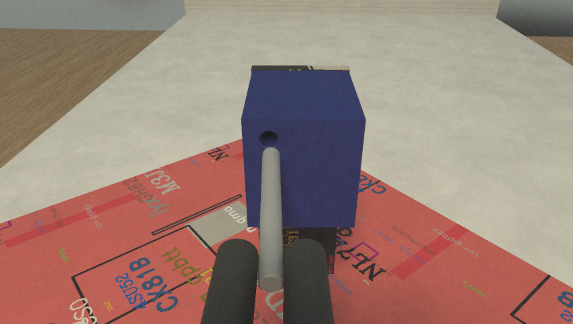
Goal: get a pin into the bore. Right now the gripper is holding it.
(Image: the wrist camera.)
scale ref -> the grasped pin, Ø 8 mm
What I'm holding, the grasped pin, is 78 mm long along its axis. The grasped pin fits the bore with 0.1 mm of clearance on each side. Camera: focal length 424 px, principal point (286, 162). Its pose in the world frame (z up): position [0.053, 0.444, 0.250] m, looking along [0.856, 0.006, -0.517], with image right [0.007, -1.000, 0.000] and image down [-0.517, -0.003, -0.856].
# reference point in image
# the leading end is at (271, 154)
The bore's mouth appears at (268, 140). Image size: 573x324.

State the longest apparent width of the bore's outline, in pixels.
18 px

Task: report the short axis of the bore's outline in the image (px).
15 px

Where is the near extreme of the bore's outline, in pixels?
(269, 132)

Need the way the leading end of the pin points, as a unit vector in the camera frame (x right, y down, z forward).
[-0.03, -0.52, 0.86]

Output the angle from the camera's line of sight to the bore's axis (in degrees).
28°

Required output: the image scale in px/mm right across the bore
2.1

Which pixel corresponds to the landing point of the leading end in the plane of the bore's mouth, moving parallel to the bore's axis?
(271, 146)

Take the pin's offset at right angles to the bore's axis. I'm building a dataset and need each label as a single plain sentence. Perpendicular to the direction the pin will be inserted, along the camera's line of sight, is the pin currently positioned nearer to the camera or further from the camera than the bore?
It is positioned further from the camera.

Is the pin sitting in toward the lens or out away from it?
out

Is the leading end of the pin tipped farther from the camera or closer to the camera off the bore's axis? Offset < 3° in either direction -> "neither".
neither

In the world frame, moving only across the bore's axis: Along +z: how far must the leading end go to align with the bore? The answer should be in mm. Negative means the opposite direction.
3.4

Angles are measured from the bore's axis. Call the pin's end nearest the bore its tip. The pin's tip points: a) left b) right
a

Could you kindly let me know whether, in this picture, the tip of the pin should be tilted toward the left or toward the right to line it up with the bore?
The tip should be tilted toward the right.

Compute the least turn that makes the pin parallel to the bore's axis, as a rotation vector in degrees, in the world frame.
[0, 0, -2]

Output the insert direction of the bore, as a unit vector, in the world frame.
[1.00, 0.00, 0.00]

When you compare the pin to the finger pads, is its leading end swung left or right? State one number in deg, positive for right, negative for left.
-2

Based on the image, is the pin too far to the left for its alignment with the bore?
No

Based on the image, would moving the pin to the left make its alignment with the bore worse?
No

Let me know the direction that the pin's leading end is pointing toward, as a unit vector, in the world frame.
[1.00, 0.04, 0.00]

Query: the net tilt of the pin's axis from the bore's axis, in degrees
2°
